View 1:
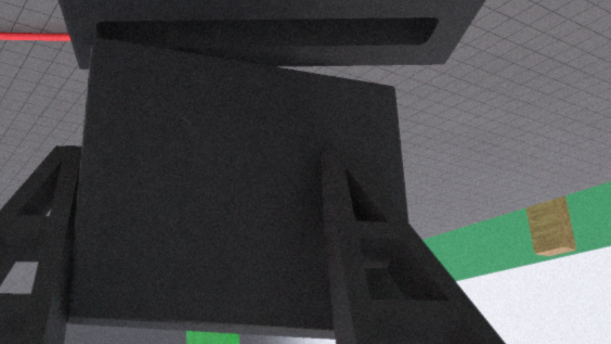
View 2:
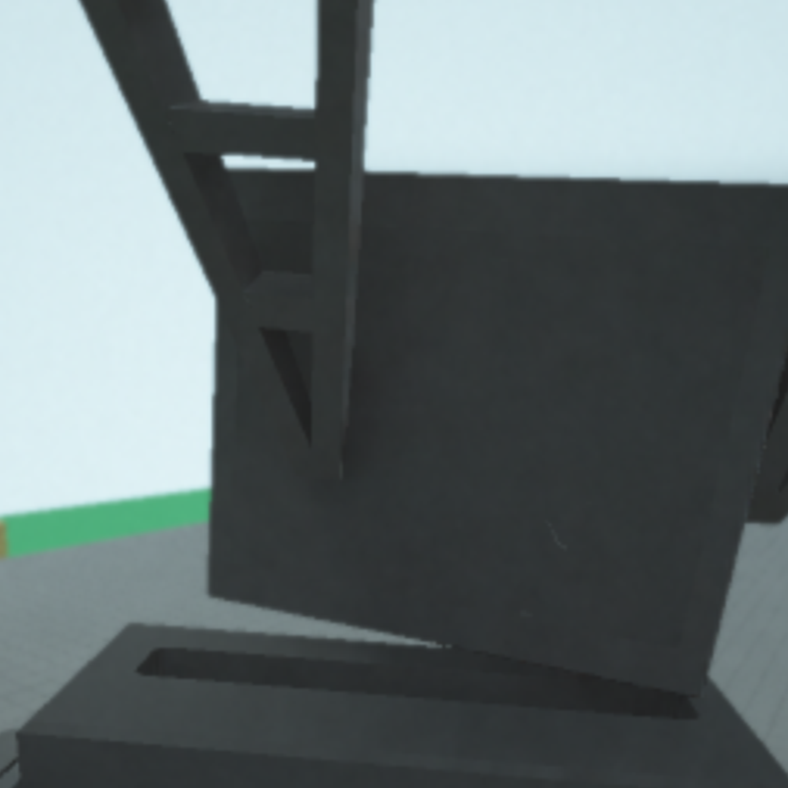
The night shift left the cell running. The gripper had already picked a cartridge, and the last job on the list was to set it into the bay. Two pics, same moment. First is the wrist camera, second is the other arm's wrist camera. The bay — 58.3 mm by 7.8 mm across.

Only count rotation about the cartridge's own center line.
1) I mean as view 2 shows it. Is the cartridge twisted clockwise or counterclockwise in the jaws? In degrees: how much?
14.0 degrees clockwise
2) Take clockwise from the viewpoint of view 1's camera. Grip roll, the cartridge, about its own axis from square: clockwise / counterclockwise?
clockwise
